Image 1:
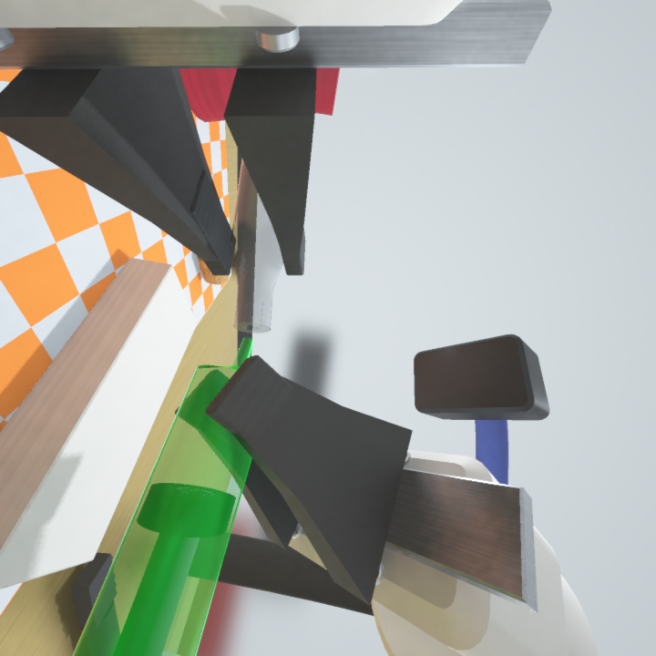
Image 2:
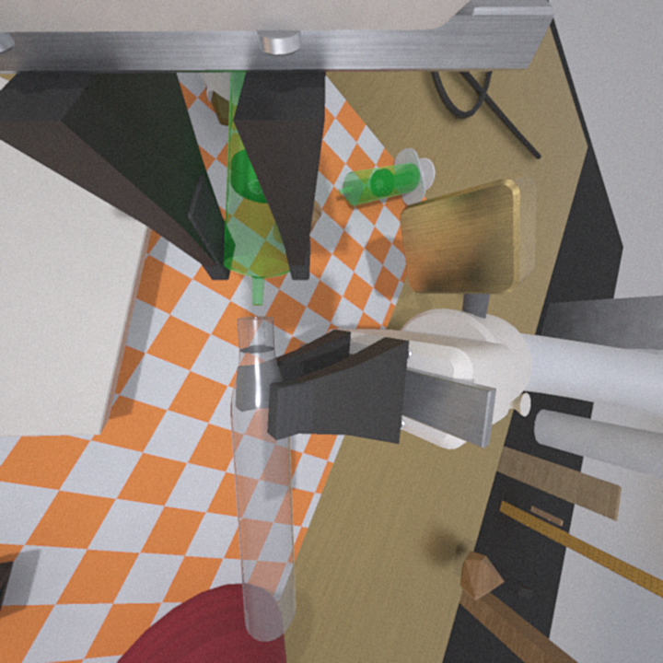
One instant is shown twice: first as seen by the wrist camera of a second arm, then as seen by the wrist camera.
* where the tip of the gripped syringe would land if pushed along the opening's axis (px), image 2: [258, 317]
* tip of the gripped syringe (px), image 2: [257, 304]
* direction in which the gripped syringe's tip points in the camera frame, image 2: [0.00, 1.00, -0.09]
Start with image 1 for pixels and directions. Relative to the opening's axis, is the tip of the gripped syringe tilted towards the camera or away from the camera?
away
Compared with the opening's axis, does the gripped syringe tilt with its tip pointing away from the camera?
yes
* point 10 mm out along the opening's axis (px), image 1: [249, 361]
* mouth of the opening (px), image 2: [255, 318]
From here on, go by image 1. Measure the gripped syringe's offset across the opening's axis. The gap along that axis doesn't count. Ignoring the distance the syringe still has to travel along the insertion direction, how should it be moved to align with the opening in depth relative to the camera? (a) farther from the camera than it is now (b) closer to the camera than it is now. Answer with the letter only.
a
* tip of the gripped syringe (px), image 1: [249, 339]
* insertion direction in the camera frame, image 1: [0.00, -0.95, 0.31]
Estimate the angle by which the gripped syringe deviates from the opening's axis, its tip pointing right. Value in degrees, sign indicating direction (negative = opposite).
+13
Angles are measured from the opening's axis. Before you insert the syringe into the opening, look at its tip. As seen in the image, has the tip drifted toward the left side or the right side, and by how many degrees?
The right side, 13 degrees
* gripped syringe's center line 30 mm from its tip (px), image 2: [259, 211]
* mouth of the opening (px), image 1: [252, 328]
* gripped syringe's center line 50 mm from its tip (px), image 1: [171, 558]
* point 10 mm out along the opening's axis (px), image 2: [253, 285]
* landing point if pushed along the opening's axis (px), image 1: [250, 326]
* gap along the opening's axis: 4 mm
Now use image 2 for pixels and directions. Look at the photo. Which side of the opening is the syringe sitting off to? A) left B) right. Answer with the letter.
B
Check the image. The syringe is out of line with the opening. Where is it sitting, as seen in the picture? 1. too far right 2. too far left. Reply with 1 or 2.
1
